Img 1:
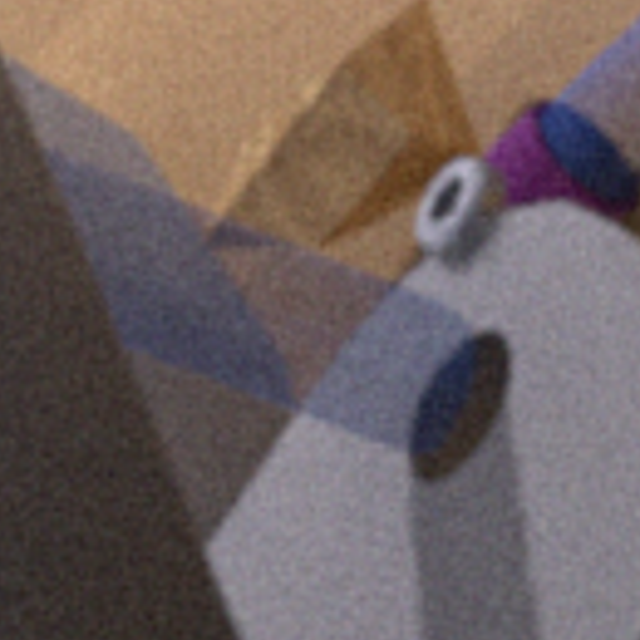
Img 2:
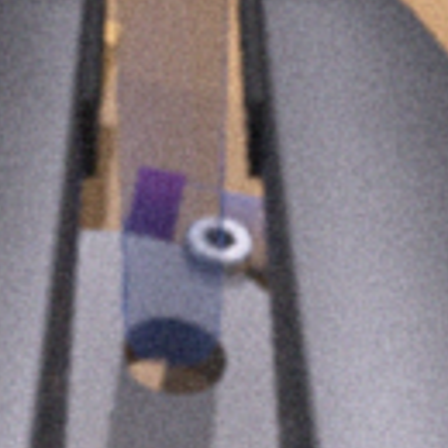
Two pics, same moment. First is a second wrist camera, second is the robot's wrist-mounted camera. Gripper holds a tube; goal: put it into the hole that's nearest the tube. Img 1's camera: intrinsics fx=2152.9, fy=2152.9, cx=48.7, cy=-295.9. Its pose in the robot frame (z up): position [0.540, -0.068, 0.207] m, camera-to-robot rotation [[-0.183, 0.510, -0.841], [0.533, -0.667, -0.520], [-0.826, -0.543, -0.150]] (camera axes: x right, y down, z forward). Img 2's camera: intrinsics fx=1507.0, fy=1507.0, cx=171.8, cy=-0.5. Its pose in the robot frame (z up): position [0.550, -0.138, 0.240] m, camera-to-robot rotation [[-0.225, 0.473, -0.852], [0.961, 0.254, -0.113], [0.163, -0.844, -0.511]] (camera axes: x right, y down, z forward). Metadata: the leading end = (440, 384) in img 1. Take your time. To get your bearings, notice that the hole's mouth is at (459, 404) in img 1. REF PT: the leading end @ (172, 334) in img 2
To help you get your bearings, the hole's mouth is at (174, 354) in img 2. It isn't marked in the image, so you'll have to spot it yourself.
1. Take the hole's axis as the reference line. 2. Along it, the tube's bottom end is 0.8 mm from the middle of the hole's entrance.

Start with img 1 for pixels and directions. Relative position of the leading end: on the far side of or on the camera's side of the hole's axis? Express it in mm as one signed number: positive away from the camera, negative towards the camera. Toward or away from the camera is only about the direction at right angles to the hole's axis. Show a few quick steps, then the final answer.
Img 1: leading end at (440, 384), hole at (459, 404)
Img 2: leading end at (172, 334), hole at (174, 354)
Let g be the gap along the axis, d the offset away from img 1's camera, and s the offset downward in img 1
s ≈ -0.4 mm
In img 1 it looks 1.4 mm out along the axis: 0.89 g + 0.45 d = 1.4
In img 2 it looks -0.6 mm across the axis (right is positive): -0.61 d - 0.79 s = -0.6
Solving: g = 0.8 mm, d = 1.5 mm
Final answer: 1.5
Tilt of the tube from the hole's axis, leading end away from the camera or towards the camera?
towards
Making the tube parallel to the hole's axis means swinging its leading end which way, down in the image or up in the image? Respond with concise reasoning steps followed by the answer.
Leading end at (440, 384)
20 mm back along its center line: (122, 259)
If it were straight, that would be at (152, 205)
The difference has a component of 62.1 px down in the image
At about 18.38 px/mm, that's 62.1 / 18.38 = 3.4 mm
Its tail end leans asin(3.4 / 20) = 10° that way, so its leading end points up in the image
Final answer: down
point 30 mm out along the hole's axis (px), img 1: (16, 130)
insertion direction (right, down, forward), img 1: [0.83, 0.54, 0.15]
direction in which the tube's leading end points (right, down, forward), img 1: [0.91, 0.39, 0.15]
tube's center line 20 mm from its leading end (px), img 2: (172, 157)
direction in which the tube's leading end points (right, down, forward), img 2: [0.00, 0.83, 0.56]
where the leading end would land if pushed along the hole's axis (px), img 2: (170, 341)
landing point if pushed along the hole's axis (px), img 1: (452, 391)
